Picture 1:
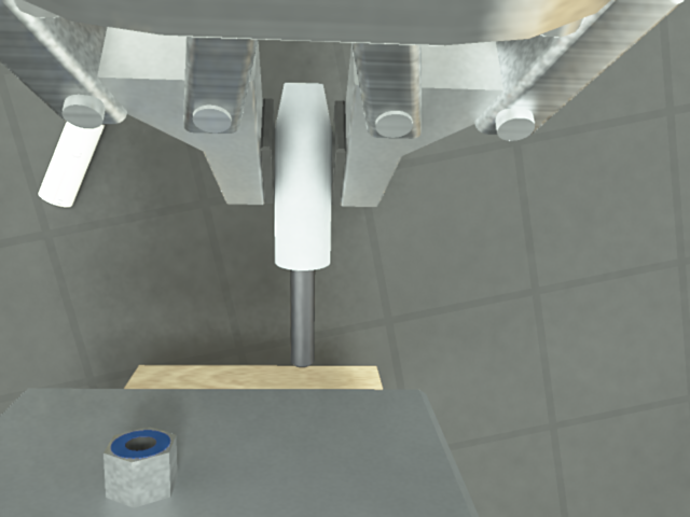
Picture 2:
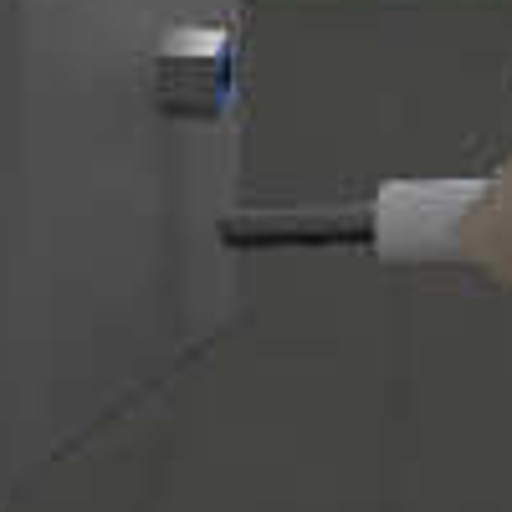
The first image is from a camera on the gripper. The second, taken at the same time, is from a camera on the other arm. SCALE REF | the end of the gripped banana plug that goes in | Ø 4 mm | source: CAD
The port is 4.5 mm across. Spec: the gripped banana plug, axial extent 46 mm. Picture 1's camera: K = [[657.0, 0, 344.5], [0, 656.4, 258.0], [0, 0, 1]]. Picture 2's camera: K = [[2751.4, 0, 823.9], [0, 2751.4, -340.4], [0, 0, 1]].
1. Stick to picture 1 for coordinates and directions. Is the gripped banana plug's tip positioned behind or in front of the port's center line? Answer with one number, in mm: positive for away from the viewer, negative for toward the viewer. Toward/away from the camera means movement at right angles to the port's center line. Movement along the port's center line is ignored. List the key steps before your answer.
Picture 1: tip at (302, 364), port at (140, 443)
Picture 2: tip at (224, 230), port at (226, 75)
Let g be the gap along the axis, d the offset away from picture 1's camera, and s the offset to the right in picture 1
s ≈ 25.1 mm
In picture 1 it looks 9.8 mm out along the axis: 0.89 g + 0.46 d - 0.06 s = 9.8
In picture 2 it looks 17.0 mm across the axis (down is positive): 0.97 d + 0.25 s = 17.0
Solving: g = 7.0 mm, d = 11.1 mm
=> +11.1
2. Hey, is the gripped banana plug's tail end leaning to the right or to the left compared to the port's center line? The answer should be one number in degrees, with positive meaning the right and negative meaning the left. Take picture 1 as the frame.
-1
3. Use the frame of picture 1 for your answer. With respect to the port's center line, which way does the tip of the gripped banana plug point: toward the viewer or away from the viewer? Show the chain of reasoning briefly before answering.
If it were straight, the gripped banana plug would be seen about 68° from end-on
It's seen about 64° from end-on
Its tail end leans 68 - 64 = 4° toward the viewer, so its tip points away from the viewer
=> Away
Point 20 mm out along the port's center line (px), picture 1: (135, 314)
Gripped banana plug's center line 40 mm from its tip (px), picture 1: (303, 122)
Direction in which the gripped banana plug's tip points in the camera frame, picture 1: [-0.02, 0.96, 0.29]
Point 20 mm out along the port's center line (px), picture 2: (391, 79)
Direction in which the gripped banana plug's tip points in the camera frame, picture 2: [-1.00, 0.06, 0.06]
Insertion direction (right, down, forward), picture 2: [-1.00, -0.02, 0.07]
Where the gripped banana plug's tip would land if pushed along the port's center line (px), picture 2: (161, 228)
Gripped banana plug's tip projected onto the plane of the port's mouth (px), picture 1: (301, 403)
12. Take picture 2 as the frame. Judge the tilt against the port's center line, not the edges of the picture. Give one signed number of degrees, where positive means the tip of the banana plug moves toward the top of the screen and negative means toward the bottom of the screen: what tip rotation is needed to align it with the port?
4
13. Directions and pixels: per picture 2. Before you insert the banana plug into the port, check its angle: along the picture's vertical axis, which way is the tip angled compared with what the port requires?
Down
